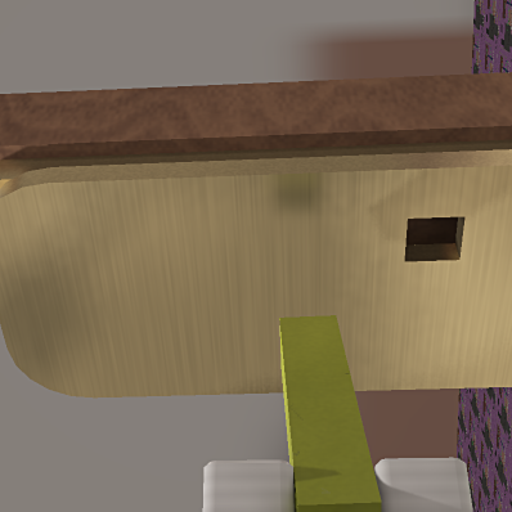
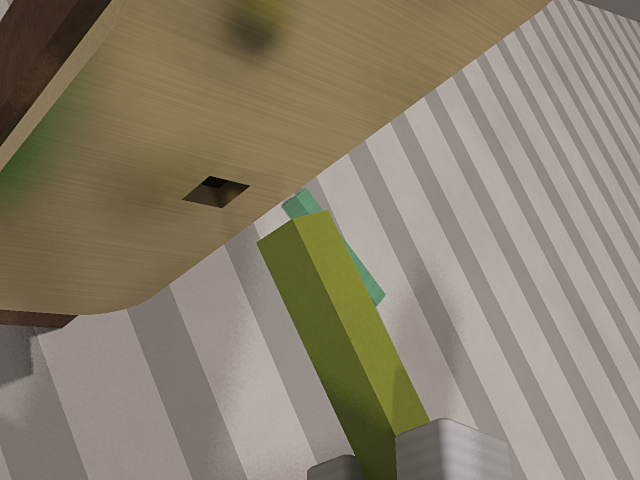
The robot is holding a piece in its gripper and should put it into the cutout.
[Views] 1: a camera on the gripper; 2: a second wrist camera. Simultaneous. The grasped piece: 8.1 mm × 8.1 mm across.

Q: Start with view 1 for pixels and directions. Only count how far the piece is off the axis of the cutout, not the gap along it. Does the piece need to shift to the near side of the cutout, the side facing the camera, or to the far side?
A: near

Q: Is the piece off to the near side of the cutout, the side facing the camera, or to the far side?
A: far

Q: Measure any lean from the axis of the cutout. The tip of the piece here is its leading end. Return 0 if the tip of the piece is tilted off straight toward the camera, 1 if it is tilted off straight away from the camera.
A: 1

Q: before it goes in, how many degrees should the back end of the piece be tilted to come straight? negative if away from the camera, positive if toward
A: -20°

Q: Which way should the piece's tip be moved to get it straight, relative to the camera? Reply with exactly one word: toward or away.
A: toward

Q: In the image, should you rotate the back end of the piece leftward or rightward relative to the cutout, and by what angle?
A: Leftward, 4°

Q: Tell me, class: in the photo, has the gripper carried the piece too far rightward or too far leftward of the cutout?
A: It has carried it too far leftward.

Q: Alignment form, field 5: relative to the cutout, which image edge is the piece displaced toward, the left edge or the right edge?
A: Left edge
